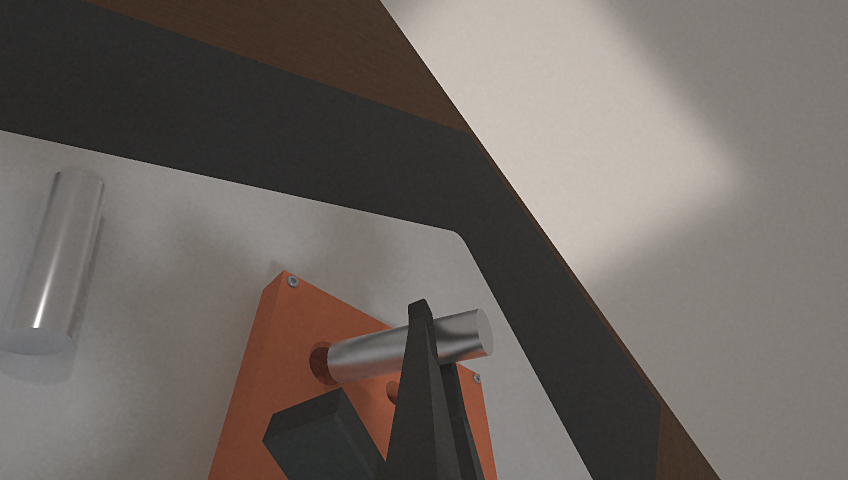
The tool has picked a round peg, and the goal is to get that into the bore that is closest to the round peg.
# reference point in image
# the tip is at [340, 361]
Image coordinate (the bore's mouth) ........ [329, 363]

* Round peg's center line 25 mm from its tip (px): [387, 352]
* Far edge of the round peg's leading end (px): [350, 353]
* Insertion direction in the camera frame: [-0.70, 0.56, 0.44]
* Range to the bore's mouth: 22.4 cm
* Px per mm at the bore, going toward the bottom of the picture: 2.1
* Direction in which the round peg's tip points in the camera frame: [-0.89, 0.27, 0.36]
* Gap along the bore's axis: 10.0 mm
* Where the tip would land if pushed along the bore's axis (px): [326, 371]
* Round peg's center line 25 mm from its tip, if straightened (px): [375, 336]
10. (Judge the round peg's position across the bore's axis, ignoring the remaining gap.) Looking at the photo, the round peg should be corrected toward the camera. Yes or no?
No
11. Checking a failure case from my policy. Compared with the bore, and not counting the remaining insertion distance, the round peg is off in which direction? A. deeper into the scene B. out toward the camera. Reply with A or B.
B
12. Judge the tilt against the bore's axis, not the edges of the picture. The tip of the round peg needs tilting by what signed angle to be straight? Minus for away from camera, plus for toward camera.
-6°
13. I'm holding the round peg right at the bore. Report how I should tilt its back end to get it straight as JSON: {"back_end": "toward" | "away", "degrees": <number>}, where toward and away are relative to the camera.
{"back_end": "toward", "degrees": 6}
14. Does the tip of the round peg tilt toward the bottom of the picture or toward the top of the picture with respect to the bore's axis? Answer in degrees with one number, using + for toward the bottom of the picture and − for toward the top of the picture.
-20
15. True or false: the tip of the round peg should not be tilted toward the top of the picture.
True
